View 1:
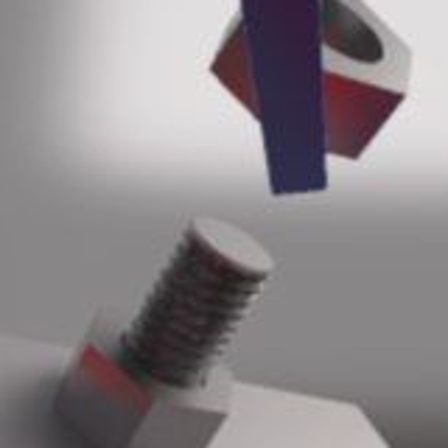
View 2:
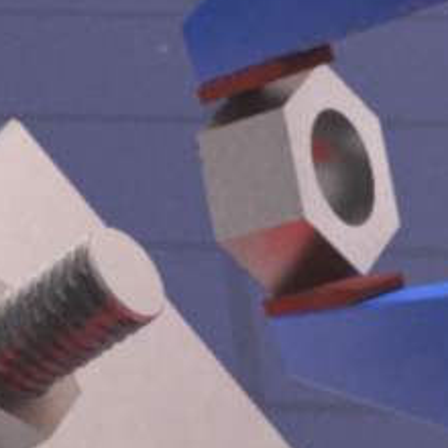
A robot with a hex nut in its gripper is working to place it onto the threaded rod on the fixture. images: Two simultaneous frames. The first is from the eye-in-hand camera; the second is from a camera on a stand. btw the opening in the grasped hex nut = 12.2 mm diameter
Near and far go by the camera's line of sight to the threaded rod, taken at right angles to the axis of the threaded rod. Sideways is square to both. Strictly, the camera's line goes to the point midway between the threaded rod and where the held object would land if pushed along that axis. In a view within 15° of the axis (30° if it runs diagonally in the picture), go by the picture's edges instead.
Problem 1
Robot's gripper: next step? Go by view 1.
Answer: Tilt the hex nut's back end 4° to the left and 15° further from the camera, pivoting on its leading end. Shift the hex nut 3.4 mm to the right and 2.3 mm further from the camera. Then guide it straight on.
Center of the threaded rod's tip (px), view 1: [234, 243]
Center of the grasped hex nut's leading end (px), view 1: [289, 94]
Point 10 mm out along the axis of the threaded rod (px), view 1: [275, 174]
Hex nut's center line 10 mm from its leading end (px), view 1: [336, 26]
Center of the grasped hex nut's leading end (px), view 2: [254, 193]
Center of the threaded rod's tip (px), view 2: [129, 271]
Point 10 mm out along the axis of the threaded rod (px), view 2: [198, 225]
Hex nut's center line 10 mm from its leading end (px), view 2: [341, 167]
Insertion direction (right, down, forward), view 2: [-0.62, 0.47, 0.63]
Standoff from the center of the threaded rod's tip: 19.5 mm
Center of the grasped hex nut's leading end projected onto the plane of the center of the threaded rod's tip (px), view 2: [115, 286]
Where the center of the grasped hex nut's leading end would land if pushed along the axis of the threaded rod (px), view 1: [206, 233]

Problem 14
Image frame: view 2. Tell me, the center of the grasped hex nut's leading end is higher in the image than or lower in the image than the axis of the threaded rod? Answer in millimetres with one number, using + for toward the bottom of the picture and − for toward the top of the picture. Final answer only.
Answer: 0.5

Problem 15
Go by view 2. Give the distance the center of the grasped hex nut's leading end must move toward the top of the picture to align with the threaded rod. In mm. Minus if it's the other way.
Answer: 0.5

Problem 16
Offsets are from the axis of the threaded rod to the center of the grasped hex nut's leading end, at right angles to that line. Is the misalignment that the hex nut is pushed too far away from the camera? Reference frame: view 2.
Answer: No

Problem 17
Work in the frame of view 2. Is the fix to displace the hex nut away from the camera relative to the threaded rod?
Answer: Yes
